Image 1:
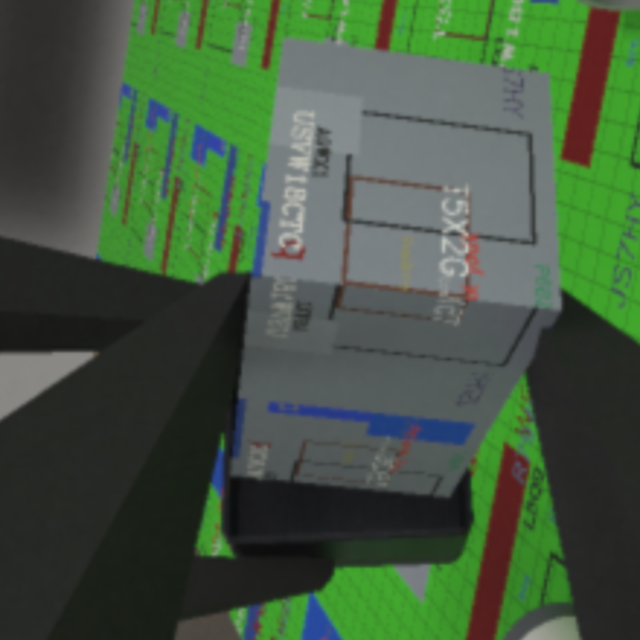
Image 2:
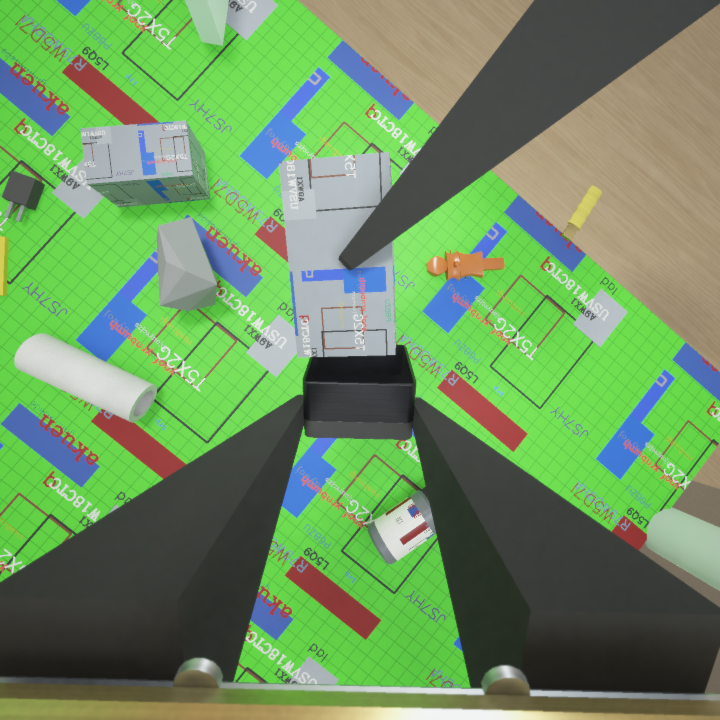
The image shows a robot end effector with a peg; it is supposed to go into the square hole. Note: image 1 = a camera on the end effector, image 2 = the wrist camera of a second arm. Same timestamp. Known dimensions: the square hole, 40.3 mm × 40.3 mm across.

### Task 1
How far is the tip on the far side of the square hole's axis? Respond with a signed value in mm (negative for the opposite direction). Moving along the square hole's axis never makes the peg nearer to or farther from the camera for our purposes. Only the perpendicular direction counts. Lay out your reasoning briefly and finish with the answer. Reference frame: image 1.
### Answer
Image 1: tip at (348, 384), square hole at (345, 415)
Image 2: tip at (351, 345), square hole at (359, 360)
Let g be the gap along the axis, d the offset away from image 1's camera, and s the offset to the right in image 1
s ≈ 0.9 mm
In image 1 it looks 5.3 mm out along the axis: 0.31 g + 0.95 d - 0.01 s = 5.3
In image 2 it looks 6.2 mm out along the axis: 0.92 g - 0.02 d + 0.39 s = 6.2
Solving: g = 6.4 mm, d = 3.5 mm
So: 3.5
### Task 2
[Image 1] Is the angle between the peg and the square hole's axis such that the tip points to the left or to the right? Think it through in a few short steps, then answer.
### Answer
Tip at (348, 384)
50 mm back along its center line: (392, 234)
If it were straight, that would be at (340, 258)
The difference has a component of 54.8 px to the right
At about 7.36 px/mm, that's 54.8 / 7.36 = 7.4 mm
Its tail end leans asin(7.4 / 50) = 9° that way, so its tip points to the left
So: Left
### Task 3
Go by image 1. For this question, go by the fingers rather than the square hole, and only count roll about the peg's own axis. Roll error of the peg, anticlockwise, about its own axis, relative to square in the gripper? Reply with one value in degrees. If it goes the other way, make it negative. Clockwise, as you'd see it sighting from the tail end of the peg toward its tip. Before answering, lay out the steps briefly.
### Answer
Across its tip, its midline runs from (243, 372) to (450, 395)
Square in the fingers, that would run from (243, 376) to (450, 391)
So it's rolled about 2° clockwise
So: -2
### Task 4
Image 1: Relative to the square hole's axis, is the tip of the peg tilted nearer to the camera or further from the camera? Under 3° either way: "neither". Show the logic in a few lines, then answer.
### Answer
Tip at (348, 384)
50 mm back along its center line: (392, 234)
If it were straight, that would be at (340, 258)
The difference has a component of 23.1 px further from the camera
At about 6.61 px/mm, that's 23.1 / 6.61 = 3.5 mm
Its tail end leans asin(3.5 / 50) = 4° that way, so its tip points nearer to the camera
So: Nearer
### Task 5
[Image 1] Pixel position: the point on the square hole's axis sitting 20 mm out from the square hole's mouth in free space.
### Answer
(342, 376)
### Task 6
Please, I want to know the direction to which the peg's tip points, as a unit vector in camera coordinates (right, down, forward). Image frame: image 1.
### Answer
[-0.14, 0.56, 0.81]
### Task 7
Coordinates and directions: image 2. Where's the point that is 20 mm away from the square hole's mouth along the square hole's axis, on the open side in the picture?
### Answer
(361, 314)
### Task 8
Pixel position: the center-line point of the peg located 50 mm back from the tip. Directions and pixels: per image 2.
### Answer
(344, 217)
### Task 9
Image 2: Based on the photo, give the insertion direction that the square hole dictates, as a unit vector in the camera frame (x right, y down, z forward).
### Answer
[-0.02, 0.92, 0.39]
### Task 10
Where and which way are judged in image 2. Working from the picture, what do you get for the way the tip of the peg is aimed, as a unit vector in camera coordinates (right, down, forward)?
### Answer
[0.05, 0.97, 0.25]
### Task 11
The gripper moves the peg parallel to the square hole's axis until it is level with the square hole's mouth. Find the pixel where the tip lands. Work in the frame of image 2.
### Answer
(351, 360)
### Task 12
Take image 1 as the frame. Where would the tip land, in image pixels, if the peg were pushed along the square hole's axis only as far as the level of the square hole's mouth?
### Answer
(348, 396)
